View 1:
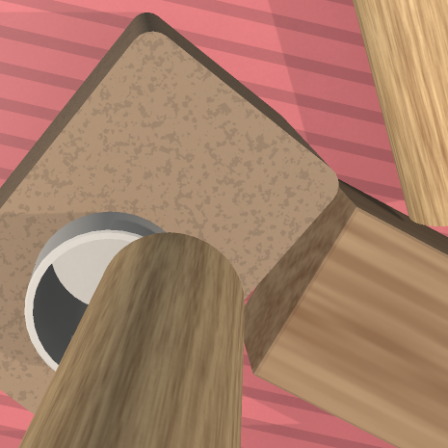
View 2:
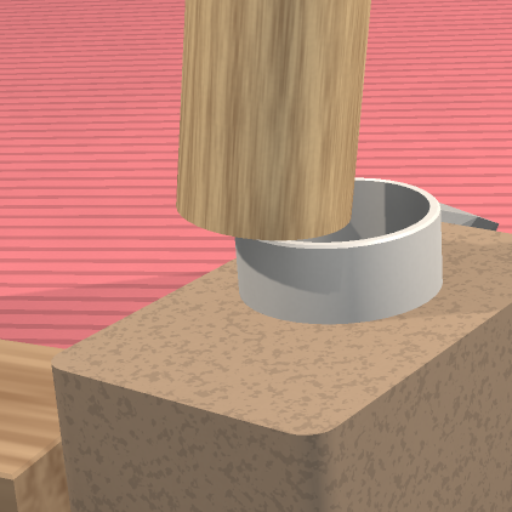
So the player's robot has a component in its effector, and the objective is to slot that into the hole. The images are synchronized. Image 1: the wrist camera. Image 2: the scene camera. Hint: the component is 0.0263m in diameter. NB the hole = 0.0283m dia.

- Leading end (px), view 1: (170, 302)
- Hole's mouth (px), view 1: (109, 312)
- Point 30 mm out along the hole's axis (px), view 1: (105, 389)
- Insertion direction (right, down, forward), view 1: [0.02, -0.21, 0.98]
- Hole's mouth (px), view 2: (336, 209)
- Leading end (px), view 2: (263, 209)
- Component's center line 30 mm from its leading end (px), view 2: (277, 10)
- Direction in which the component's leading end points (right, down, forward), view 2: [-0.05, 0.91, 0.40]
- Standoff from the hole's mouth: 1.9 mm
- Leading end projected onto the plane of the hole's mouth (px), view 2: (264, 221)
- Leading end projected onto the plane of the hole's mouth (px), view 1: (170, 298)
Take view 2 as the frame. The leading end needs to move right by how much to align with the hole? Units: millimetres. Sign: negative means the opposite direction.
10.9
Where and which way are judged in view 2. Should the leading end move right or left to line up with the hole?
Right
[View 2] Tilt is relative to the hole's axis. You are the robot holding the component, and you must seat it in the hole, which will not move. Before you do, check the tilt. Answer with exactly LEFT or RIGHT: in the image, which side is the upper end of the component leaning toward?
RIGHT
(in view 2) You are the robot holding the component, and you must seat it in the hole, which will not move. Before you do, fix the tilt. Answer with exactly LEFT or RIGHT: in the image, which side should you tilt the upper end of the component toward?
LEFT
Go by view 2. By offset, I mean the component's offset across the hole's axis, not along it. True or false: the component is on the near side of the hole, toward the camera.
True
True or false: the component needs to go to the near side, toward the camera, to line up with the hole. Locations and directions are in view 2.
False
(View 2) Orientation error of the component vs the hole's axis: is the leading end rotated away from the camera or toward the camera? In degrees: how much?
Away, 0.3 degrees
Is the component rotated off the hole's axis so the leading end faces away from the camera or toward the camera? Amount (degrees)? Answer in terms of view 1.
Away, 0.7 degrees
